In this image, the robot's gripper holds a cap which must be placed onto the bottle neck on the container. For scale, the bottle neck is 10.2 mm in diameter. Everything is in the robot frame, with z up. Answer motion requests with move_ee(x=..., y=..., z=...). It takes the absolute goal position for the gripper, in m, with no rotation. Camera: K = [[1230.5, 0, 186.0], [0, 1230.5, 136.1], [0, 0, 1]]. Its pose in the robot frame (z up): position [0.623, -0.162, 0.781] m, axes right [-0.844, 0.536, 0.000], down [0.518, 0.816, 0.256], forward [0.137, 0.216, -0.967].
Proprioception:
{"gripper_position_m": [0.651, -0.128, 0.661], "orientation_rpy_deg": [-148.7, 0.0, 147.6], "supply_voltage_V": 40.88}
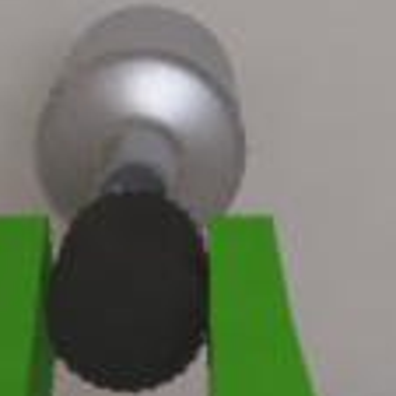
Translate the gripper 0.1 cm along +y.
move_ee(x=0.651, y=-0.127, z=0.661)

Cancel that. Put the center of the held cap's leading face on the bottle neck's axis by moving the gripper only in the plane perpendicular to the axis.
move_ee(x=0.652, y=-0.129, z=0.661)
